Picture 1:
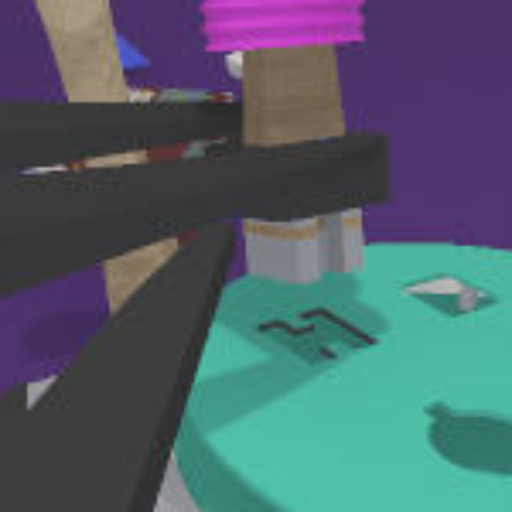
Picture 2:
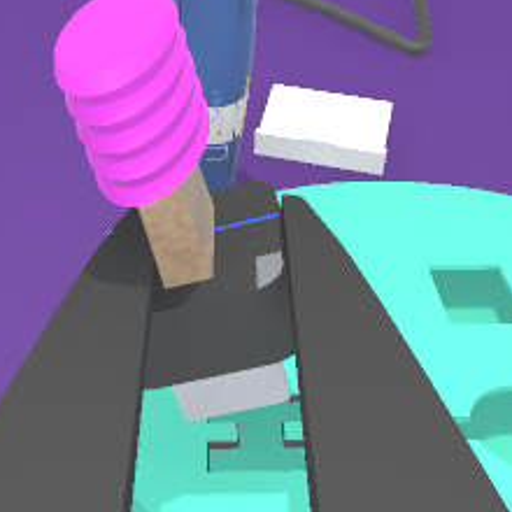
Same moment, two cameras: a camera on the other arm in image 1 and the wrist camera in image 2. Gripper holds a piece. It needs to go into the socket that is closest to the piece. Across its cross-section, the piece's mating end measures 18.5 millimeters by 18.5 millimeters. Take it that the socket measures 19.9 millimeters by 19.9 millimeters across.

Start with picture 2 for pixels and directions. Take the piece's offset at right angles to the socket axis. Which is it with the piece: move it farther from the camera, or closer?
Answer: Move it farther from the camera, 1.4 mm.

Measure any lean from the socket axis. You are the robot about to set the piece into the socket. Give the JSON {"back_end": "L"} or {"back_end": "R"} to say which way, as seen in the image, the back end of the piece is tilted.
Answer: {"back_end": "L"}

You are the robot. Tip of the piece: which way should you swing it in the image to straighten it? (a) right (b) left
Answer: b

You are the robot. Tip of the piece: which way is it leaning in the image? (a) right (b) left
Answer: a

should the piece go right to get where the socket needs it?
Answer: yes

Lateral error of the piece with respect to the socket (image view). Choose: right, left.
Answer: Left

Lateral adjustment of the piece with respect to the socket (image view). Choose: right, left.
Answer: Right
